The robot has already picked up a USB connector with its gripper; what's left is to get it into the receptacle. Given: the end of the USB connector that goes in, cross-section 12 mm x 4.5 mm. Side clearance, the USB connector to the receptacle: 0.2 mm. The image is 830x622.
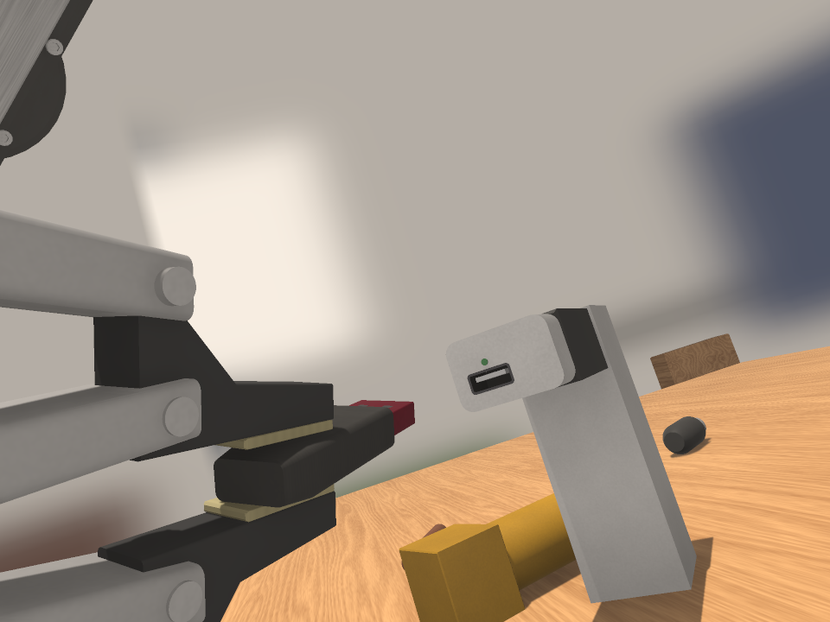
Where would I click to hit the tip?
[387, 411]
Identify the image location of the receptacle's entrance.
[490, 379]
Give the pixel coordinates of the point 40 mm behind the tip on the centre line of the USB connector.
[270, 471]
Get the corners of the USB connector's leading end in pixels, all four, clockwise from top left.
[360, 399], [414, 401], [415, 423], [362, 421]
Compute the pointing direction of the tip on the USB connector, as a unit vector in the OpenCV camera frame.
[0.38, -0.07, 0.92]
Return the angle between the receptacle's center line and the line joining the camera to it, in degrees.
21°
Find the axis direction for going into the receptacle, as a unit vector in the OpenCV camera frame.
[0.45, 0.00, 0.89]
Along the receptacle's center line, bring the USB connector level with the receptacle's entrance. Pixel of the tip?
[492, 380]
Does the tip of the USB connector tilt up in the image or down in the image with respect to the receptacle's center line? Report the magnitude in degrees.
up, 5°
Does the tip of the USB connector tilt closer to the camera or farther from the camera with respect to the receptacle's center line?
farther
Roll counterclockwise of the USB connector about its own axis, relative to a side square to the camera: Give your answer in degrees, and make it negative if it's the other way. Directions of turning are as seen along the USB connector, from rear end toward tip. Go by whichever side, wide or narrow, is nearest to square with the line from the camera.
-26
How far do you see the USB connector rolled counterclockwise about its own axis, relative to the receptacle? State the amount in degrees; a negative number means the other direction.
-18
